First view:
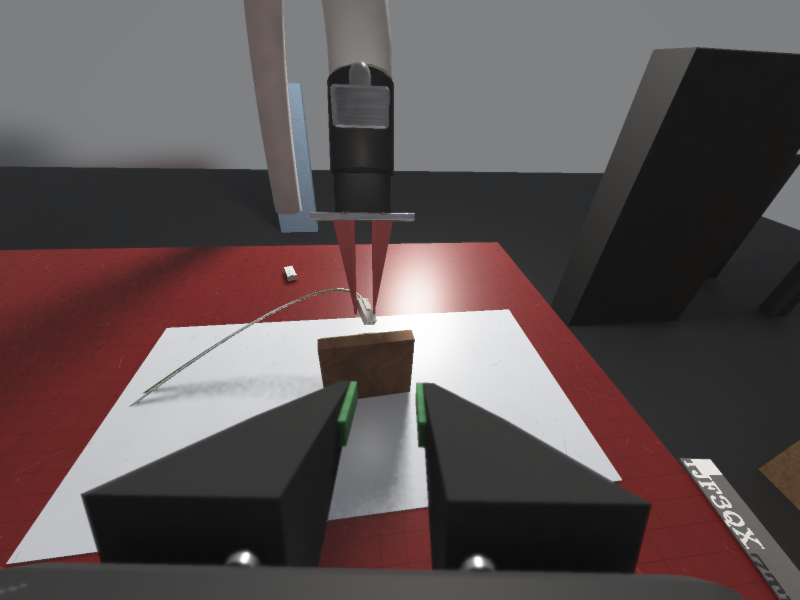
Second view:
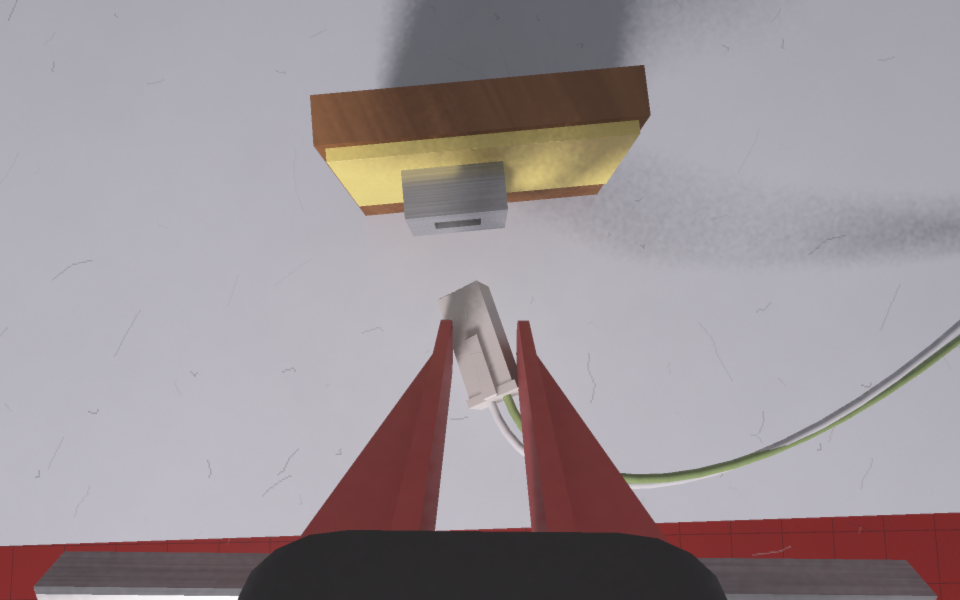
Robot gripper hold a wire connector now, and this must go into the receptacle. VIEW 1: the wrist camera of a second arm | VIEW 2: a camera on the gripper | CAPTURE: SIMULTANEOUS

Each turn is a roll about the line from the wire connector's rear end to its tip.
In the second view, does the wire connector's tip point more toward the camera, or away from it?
Away
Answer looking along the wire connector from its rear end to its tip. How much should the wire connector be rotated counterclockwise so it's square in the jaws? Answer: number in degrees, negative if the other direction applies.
-26
